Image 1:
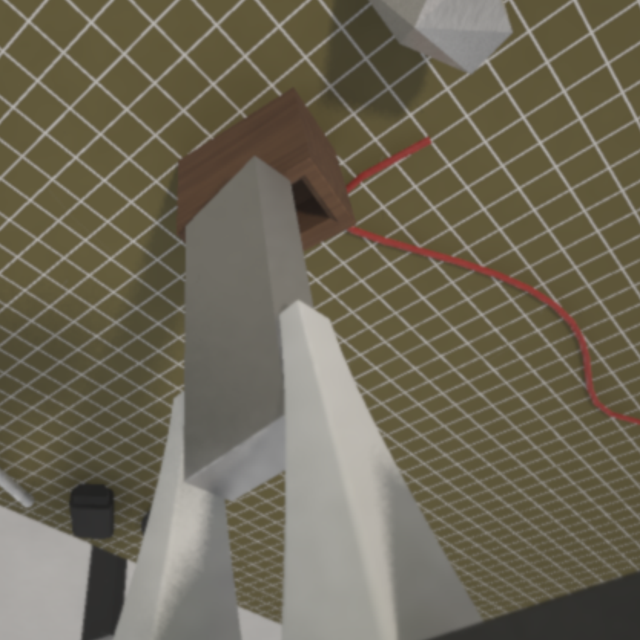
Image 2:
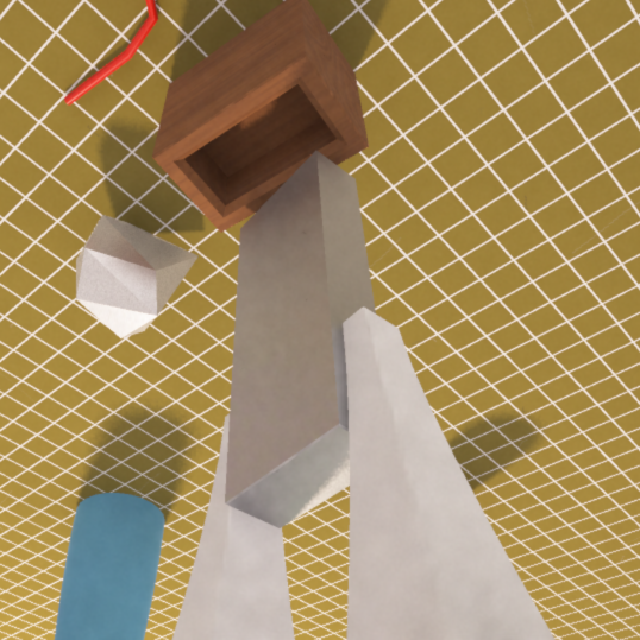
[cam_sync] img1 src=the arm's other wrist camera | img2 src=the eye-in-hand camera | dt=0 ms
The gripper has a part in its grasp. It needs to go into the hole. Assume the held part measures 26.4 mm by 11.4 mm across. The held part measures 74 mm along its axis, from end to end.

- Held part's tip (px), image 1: (236, 203)
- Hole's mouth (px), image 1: (265, 230)
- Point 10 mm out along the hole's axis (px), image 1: (269, 254)
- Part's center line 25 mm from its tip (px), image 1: (241, 270)
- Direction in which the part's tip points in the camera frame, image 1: [0.01, -0.71, 0.70]
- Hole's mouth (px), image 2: (259, 152)
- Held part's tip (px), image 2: (296, 203)
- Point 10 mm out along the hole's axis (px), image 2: (258, 177)
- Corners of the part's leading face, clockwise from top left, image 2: (316, 149), (355, 178), (278, 252), (240, 227)
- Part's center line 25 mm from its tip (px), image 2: (298, 274)
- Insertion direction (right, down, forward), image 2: [0.04, -0.69, 0.73]
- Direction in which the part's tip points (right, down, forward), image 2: [0.04, -0.69, 0.73]
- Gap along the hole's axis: 3.2 mm
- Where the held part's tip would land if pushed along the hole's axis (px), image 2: (295, 196)
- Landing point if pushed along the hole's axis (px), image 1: (235, 196)
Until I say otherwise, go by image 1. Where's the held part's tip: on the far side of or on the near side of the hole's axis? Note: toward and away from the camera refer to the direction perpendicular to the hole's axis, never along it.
Near side
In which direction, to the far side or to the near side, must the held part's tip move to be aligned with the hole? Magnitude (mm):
12.2 mm to the far side
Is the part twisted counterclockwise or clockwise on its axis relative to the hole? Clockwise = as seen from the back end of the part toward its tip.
Counterclockwise
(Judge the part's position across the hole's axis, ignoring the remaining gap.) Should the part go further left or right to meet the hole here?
right
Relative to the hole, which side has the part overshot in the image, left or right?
Left
